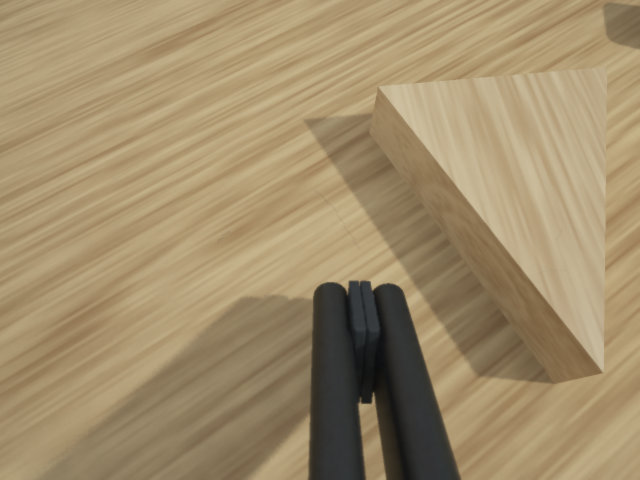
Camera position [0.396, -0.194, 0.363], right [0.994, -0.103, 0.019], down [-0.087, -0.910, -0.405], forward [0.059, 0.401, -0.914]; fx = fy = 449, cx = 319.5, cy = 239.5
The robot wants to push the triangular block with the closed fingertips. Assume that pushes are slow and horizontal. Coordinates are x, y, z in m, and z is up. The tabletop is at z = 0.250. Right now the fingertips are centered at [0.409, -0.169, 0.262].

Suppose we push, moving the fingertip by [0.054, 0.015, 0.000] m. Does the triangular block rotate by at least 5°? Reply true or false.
true

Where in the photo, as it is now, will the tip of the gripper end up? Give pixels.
[558, 235]

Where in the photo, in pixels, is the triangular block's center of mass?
[508, 177]

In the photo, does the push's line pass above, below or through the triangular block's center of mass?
Below it

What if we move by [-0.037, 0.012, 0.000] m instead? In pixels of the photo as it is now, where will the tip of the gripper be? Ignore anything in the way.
[195, 280]

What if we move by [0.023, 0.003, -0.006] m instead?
[442, 299]

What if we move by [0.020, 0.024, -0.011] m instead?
[413, 235]

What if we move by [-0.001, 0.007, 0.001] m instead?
[350, 284]
